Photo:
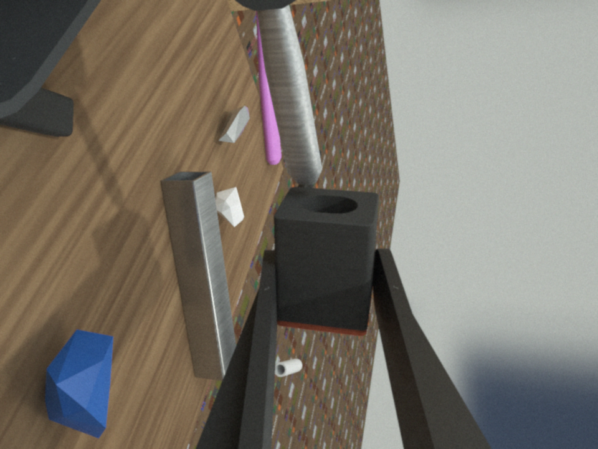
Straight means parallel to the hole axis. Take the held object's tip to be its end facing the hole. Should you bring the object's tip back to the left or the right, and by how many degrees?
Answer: The left, 10°

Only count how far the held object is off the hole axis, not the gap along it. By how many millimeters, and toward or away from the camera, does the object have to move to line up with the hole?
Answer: 7.8 mm toward the camera.

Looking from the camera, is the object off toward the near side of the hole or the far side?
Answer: Far side

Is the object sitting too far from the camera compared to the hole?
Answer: Yes

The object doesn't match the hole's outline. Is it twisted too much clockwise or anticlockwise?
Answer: clockwise

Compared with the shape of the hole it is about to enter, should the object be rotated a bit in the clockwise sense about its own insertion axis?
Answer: No

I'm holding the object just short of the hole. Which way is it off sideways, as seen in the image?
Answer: Left.

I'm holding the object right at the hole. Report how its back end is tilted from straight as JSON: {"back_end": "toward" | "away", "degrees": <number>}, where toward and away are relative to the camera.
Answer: {"back_end": "toward", "degrees": 10}

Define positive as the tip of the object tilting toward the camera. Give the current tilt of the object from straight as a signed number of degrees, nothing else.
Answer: -10
